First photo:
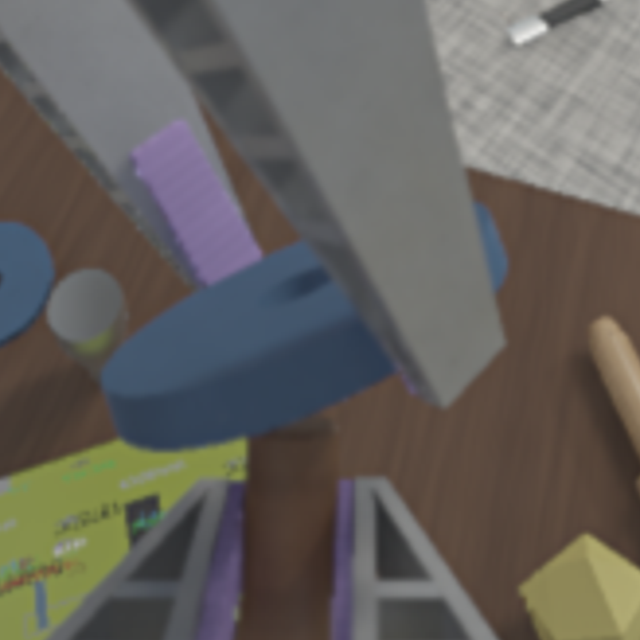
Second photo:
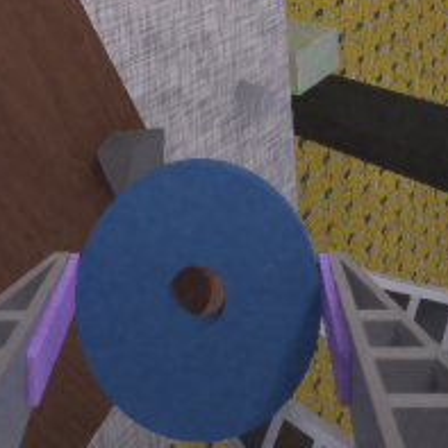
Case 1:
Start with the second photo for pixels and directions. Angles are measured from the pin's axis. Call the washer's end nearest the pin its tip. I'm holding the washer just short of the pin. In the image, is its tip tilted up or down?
Up
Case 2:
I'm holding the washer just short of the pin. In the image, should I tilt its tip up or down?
Down
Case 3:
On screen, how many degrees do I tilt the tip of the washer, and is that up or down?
24°, down
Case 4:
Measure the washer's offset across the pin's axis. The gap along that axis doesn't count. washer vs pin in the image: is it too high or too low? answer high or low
high
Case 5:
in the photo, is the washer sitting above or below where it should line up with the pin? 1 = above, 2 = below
1
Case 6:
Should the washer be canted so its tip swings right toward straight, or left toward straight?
Left
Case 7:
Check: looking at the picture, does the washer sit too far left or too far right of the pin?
Too far right
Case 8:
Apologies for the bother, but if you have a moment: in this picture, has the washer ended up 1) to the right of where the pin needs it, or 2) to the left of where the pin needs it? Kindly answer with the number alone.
1
